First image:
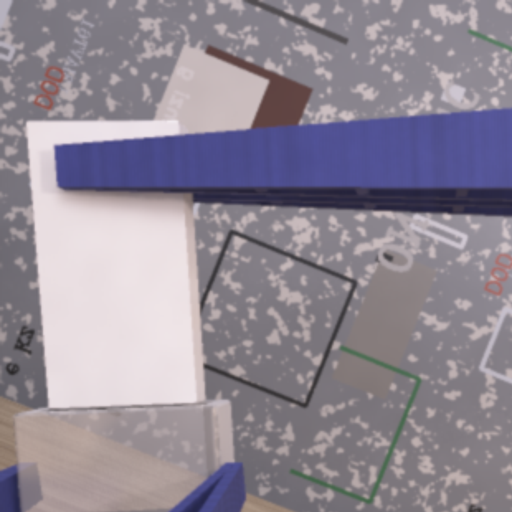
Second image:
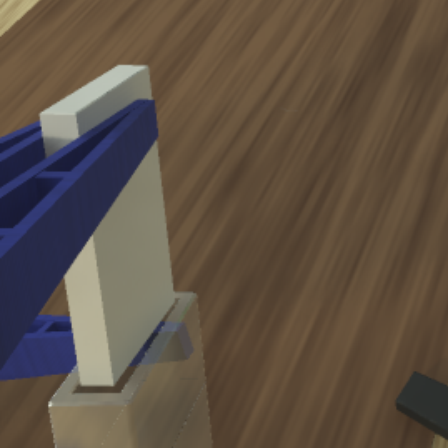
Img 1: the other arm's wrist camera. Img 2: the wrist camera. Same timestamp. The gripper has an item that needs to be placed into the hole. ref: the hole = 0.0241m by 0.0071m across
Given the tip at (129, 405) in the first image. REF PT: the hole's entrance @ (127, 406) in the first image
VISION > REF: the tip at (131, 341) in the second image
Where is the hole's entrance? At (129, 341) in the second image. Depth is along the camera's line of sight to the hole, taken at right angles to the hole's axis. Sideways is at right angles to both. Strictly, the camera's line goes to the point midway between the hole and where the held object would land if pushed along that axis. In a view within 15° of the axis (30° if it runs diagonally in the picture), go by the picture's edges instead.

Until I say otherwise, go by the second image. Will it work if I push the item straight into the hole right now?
No. Roll the item 3° counterclockwise, as seen from its tail end. Then push it straight in.
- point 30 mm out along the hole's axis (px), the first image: (114, 213)
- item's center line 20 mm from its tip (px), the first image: (120, 277)
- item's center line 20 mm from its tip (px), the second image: (117, 229)
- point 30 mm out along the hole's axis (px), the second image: (107, 171)
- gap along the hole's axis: 0 mm
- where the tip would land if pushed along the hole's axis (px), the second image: (131, 341)
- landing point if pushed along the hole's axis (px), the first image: (129, 406)
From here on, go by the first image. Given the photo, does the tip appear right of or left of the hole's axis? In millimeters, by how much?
0 mm
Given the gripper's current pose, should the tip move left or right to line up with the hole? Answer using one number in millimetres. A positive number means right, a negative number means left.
0
